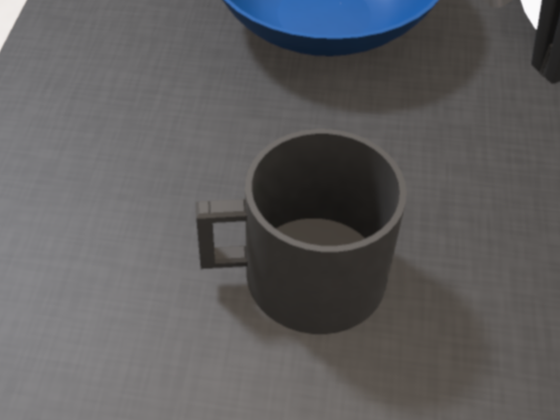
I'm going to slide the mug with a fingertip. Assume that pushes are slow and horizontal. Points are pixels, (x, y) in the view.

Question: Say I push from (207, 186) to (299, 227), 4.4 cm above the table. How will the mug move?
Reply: It slides along with almost no turn.

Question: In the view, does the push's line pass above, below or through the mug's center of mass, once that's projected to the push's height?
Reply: Through it

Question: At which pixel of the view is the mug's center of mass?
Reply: (309, 240)
